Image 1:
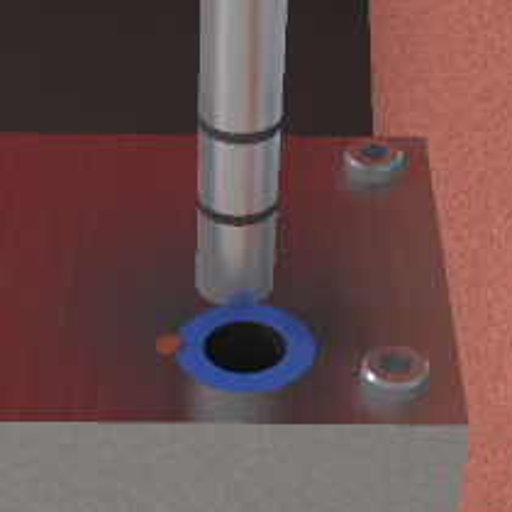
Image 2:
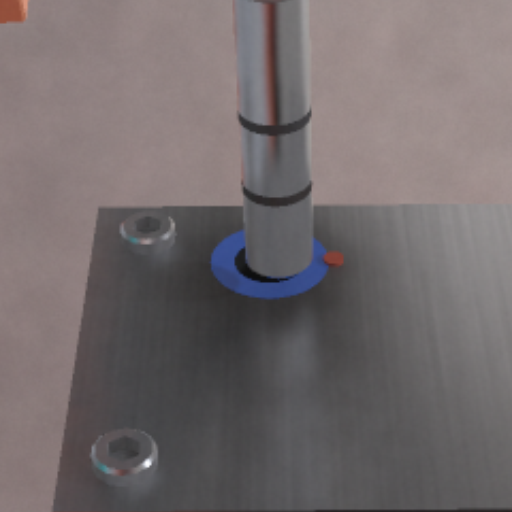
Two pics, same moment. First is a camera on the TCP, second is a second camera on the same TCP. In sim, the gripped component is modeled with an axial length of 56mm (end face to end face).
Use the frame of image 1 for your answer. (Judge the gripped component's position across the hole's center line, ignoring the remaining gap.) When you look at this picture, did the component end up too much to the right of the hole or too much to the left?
left
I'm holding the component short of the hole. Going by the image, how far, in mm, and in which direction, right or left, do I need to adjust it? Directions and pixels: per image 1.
1 mm, right
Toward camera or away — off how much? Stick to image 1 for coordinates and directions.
4 mm away from the camera.
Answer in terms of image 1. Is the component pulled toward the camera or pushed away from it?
pushed
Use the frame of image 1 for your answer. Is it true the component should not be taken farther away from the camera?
Yes
